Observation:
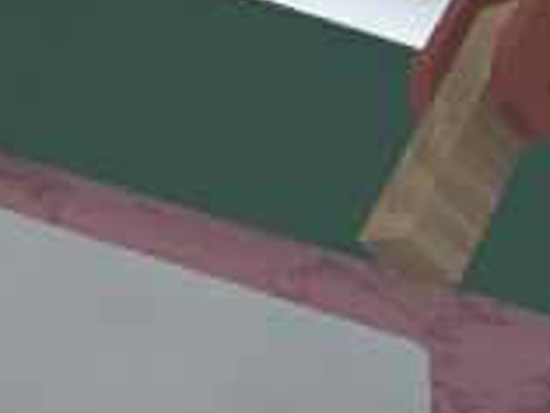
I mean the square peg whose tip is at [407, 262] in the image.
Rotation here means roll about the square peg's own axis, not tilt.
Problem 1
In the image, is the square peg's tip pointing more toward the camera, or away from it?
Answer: Toward
